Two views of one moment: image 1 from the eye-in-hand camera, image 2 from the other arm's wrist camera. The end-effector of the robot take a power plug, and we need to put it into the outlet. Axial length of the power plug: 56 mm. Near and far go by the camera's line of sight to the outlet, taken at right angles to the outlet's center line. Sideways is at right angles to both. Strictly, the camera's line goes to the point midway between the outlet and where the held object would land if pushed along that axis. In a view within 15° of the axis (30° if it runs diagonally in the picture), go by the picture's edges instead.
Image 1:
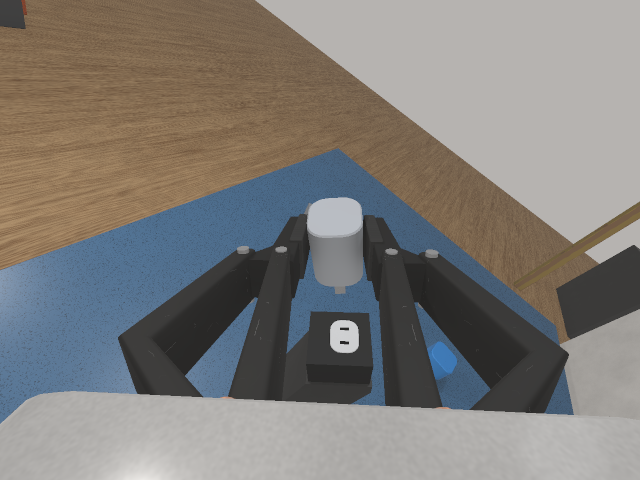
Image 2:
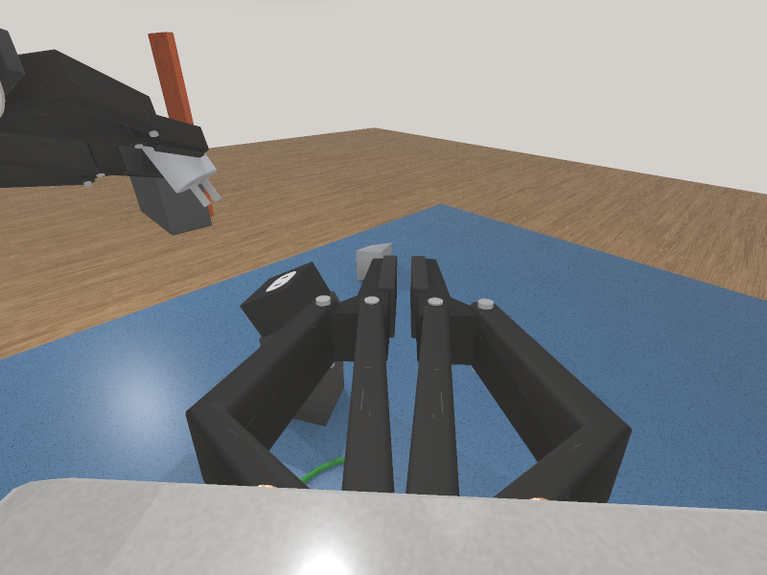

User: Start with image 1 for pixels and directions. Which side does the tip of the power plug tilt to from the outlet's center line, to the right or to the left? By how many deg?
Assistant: Right, 4 degrees
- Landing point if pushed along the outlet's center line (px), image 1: [338, 347]

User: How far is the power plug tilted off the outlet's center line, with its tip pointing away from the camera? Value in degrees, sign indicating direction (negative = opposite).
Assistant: 1

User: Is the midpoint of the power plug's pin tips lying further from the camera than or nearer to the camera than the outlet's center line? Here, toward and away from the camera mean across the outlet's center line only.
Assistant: Nearer
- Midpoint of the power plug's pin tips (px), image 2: [213, 202]

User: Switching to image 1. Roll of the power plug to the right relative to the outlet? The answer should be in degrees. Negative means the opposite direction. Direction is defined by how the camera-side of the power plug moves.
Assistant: 0
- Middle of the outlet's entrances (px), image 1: [344, 335]
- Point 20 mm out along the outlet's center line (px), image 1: [345, 322]
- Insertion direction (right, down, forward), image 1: [0.02, 0.74, 0.67]
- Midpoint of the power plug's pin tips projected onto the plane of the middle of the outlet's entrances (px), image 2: [270, 288]
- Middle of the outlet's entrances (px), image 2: [281, 281]
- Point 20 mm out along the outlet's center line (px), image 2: [268, 261]
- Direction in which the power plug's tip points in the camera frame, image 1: [0.10, 0.73, 0.67]
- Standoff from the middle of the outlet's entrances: 79.0 mm
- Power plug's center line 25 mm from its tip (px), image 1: [338, 257]
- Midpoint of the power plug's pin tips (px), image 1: [340, 284]
